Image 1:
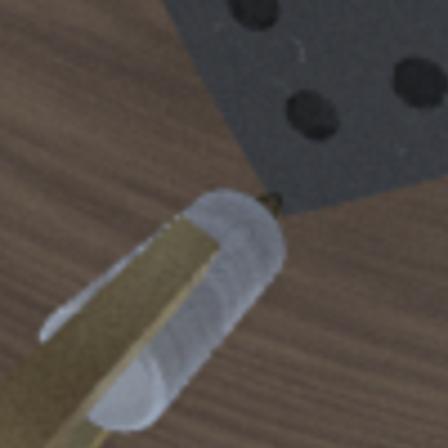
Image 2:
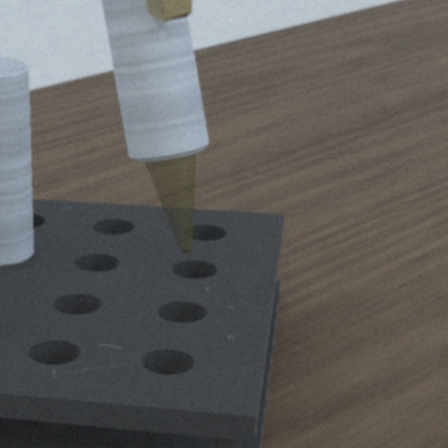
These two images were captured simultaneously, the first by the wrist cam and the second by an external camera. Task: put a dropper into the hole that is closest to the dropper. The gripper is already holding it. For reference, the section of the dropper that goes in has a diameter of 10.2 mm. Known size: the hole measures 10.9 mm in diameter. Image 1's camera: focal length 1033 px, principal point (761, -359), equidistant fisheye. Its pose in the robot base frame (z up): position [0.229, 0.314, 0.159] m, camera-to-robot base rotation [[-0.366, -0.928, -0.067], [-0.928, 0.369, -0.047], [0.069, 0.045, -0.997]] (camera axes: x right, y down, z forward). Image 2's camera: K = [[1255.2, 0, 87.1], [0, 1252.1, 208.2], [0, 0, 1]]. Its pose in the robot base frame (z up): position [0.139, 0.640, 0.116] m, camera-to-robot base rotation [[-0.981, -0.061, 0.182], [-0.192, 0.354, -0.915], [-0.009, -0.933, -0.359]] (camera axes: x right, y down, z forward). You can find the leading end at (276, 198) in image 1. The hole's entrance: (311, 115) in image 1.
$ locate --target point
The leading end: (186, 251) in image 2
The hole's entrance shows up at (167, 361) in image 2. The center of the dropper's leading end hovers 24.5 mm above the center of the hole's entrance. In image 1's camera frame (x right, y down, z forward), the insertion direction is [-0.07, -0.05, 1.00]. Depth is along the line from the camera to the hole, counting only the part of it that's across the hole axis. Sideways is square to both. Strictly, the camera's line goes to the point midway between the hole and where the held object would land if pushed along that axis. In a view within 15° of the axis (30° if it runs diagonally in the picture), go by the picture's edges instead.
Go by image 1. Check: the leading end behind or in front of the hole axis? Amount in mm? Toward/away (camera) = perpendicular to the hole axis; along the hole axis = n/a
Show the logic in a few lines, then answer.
Image 1: leading end at (276, 198), hole at (311, 115)
Image 2: leading end at (186, 251), hole at (167, 361)
Let g be the gap along the axis, d the offset away from image 1's camera, and s the offset to the right in image 1
s ≈ 2.9 mm
In image 1 it looks 15.5 mm out along the axis: 0.58 g + 0.81 d - 0.01 s = 15.5
In image 2 it looks 21.6 mm out along the axis: 0.88 g - 0.43 d + 0.2 s = 21.6
Solving: g = 24.6 mm, d = 1.5 mm
So: Behind, 1.5 mm

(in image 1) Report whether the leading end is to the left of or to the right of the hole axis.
Right

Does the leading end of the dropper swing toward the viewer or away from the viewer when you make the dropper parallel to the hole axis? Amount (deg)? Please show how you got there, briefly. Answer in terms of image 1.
Leading end at (276, 198)
20 mm back along its center line: (236, 237)
If it were straight, that would be at (233, 264)
The difference has a component of 21.2 px toward the viewer
At about 4.42 px/mm, that's 21.2 / 4.42 = 4.8 mm
Its rear end leans asin(4.8 / 20) = 14° that way, so its leading end points away from the viewer
So: Toward, 14°
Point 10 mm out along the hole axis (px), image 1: (294, 141)
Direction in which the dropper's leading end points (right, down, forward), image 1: [-0.14, 0.20, 0.97]
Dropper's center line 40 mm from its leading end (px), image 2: (151, 50)
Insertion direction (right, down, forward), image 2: [0.01, 0.93, 0.36]
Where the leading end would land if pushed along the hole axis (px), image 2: (184, 362)
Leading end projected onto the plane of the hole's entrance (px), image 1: (321, 130)

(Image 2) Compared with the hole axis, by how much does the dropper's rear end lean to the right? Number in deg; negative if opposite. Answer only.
-11

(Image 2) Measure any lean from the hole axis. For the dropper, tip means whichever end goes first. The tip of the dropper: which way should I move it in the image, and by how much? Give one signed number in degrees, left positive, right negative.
11°

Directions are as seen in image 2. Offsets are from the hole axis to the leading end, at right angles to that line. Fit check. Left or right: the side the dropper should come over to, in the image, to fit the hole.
Left

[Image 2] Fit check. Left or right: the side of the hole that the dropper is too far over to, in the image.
Right
